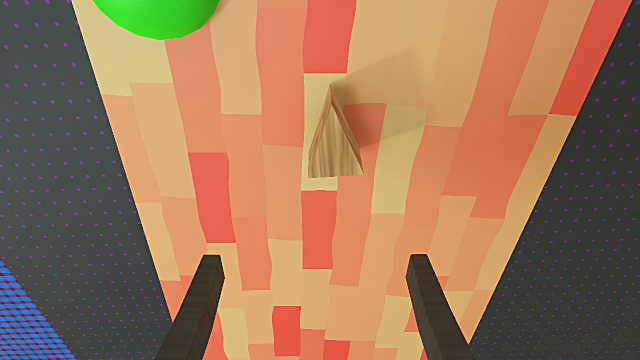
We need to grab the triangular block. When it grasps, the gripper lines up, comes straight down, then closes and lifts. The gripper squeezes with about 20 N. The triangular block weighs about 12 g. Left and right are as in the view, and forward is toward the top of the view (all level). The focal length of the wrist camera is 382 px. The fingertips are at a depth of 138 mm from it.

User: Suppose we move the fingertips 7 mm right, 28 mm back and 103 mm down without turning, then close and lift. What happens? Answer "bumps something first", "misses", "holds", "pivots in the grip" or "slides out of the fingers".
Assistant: misses

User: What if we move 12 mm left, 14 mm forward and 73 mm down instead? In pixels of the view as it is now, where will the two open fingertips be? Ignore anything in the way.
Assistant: (223, 135) and (358, 135)

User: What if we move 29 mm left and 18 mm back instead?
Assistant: (155, 298) and (327, 298)

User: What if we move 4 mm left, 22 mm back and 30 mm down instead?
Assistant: (234, 249) and (380, 248)

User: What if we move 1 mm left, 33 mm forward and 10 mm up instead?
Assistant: (194, 215) and (424, 215)

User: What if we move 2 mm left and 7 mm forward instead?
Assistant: (214, 254) and (404, 254)

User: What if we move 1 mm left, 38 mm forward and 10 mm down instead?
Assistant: (207, 164) and (414, 164)

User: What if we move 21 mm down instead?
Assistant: (232, 227) and (397, 227)

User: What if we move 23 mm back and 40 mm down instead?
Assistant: (246, 234) and (385, 234)
